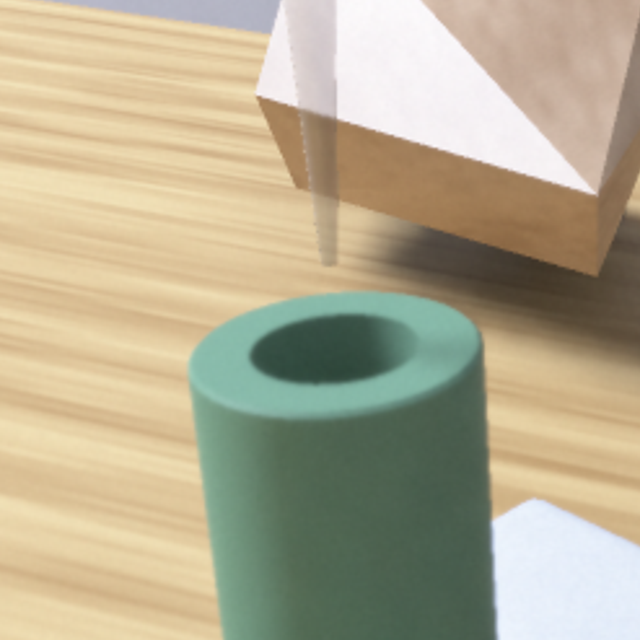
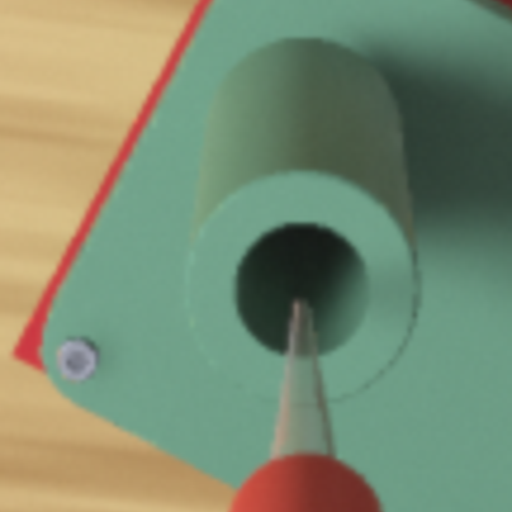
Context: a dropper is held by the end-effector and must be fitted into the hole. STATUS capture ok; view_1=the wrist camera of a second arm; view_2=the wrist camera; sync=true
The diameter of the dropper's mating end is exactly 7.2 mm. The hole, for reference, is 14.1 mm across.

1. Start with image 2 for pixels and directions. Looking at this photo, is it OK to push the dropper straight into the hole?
Yes. It's lined up and straight, so guide it straight in.
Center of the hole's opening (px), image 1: [334, 348]
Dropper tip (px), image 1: [329, 263]
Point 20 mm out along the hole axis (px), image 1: [312, 107]
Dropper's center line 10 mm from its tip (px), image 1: [320, 141]
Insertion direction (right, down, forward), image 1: [0.08, 0.84, 0.54]
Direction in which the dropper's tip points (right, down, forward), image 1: [0.07, 0.84, 0.53]
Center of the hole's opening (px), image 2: [302, 290]
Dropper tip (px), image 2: [301, 307]
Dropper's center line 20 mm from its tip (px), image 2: [303, 384]
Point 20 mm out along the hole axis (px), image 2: [301, 365]
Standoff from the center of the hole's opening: 7.0 mm
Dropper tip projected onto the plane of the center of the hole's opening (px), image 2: [302, 282]
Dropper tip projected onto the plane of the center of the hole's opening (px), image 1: [337, 344]
